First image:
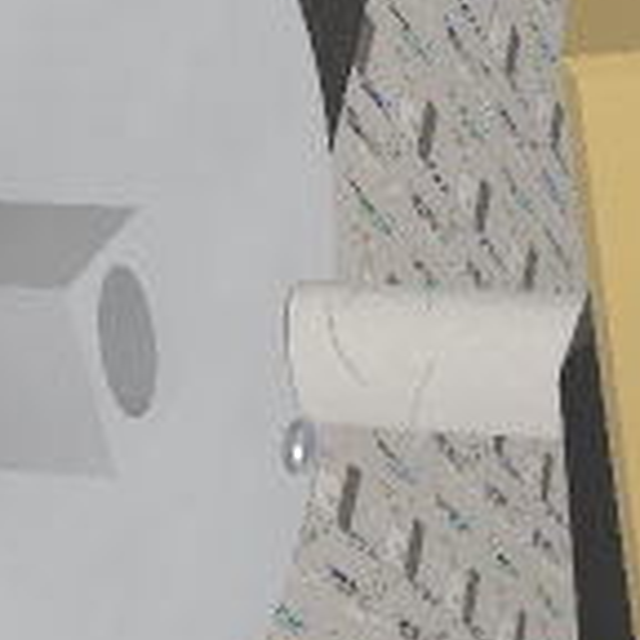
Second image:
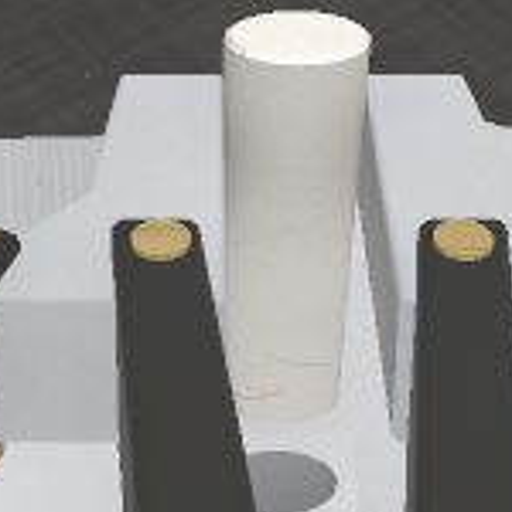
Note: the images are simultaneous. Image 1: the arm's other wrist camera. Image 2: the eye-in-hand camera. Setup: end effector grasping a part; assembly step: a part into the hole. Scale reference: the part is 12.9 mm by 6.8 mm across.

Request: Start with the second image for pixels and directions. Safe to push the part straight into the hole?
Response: No. Twist the part 2.1° counterclockwise, as seen from its rear end. Then guide it straight in.
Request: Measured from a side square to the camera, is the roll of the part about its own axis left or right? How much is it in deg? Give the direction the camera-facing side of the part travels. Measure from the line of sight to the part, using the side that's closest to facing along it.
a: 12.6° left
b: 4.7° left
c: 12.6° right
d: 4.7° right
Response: d
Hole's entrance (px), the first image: (128, 342)
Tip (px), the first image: (303, 350)
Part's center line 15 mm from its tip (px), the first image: (479, 361)
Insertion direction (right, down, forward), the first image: [-0.97, -0.01, 0.26]
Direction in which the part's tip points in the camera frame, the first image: [-0.97, -0.01, 0.26]
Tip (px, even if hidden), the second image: (278, 399)
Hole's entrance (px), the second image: (274, 483)
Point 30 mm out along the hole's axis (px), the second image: (283, 317)
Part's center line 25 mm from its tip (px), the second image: (286, 248)
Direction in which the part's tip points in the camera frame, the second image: [-0.01, 0.80, 0.60]
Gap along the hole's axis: 15.6 mm
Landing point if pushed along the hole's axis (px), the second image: (273, 481)
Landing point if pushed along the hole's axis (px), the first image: (129, 340)
